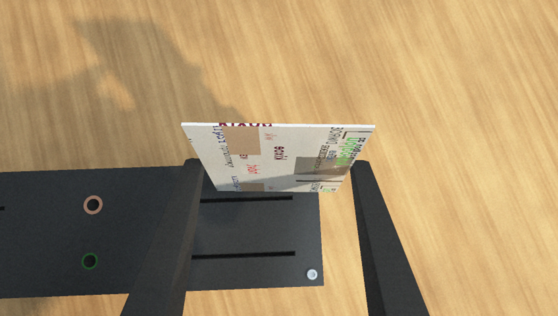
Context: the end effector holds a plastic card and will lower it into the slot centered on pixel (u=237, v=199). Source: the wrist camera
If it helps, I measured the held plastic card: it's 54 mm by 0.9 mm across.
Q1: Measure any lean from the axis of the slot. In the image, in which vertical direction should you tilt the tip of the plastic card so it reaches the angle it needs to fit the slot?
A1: Up
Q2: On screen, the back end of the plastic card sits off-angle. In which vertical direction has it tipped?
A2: Up
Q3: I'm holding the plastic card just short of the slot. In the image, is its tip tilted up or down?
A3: Down
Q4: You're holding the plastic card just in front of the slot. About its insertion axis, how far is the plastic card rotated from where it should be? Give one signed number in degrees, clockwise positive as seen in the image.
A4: +3°
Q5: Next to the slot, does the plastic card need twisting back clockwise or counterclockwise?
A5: counterclockwise
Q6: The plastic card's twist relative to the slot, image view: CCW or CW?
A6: CW
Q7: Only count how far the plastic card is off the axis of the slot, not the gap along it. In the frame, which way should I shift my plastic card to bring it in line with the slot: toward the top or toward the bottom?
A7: bottom
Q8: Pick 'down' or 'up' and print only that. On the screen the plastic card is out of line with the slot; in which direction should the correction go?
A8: down
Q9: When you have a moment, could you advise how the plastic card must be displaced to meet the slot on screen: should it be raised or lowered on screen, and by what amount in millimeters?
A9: Lowered, 0.9 mm
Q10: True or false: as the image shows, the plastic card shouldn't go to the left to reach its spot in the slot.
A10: False
